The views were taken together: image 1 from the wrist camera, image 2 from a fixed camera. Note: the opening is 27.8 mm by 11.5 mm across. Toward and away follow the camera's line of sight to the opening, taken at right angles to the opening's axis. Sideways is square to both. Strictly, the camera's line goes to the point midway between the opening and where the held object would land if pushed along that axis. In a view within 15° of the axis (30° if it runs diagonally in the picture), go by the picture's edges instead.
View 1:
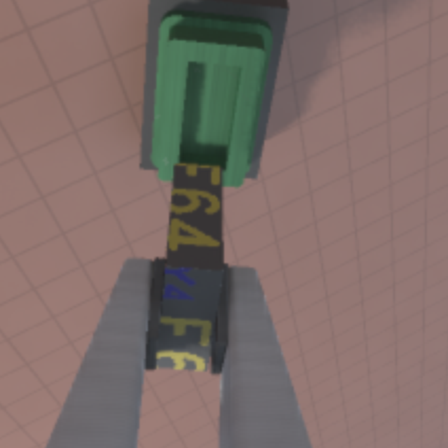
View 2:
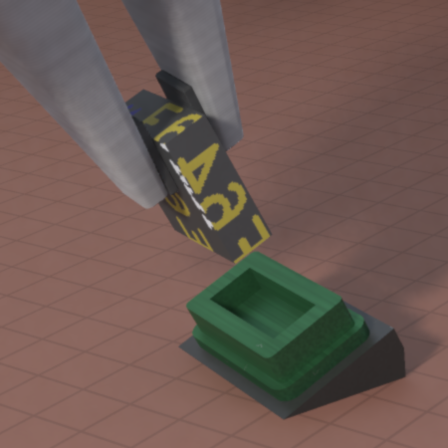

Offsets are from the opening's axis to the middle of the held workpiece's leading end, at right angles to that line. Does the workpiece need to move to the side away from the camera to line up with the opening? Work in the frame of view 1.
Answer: No

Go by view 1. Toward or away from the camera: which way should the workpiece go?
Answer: Toward the camera

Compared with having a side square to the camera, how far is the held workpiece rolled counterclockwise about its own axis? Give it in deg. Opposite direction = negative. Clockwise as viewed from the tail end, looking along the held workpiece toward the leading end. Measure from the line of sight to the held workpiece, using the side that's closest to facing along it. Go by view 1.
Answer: -3.3

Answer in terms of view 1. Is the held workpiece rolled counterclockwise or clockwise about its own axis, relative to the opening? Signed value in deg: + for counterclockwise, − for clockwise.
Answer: 0.0

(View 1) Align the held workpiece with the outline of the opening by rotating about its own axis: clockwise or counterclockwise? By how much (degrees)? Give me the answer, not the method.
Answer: 0.0°
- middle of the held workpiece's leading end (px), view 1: (192, 216)
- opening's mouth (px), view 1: (208, 119)
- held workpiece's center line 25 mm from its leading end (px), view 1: (188, 306)
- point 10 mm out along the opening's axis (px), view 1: (208, 145)
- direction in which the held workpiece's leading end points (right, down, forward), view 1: [-0.01, -0.62, 0.78]
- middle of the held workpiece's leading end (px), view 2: (222, 232)
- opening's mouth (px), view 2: (261, 301)
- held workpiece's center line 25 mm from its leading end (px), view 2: (162, 131)
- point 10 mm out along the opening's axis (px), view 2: (240, 266)
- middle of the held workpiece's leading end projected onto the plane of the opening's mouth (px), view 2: (272, 320)
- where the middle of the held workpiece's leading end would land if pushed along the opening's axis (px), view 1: (194, 149)
